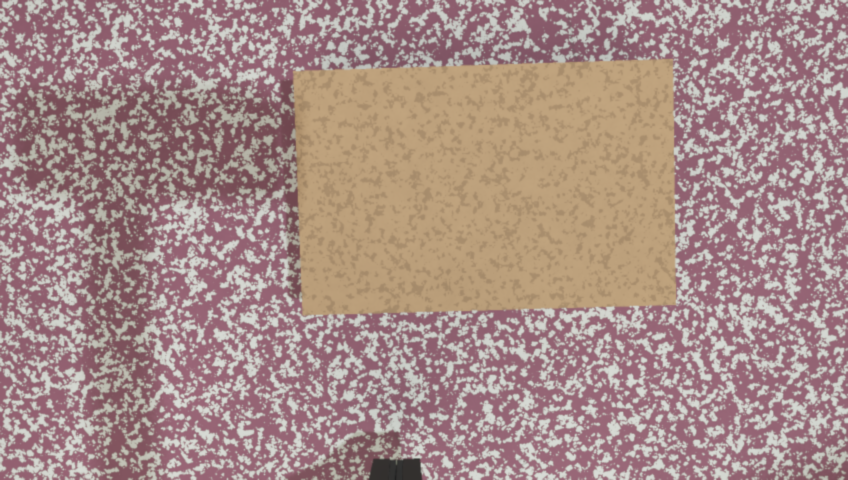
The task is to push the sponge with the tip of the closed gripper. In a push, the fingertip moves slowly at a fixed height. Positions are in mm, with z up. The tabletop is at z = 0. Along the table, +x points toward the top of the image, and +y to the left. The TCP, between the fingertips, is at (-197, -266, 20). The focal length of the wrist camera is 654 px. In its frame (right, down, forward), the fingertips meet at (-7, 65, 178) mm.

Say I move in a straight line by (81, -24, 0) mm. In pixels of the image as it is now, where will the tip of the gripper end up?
(487, 182)

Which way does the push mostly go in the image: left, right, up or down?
up

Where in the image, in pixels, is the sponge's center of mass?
(481, 190)

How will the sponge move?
It slides along with almost no turn.
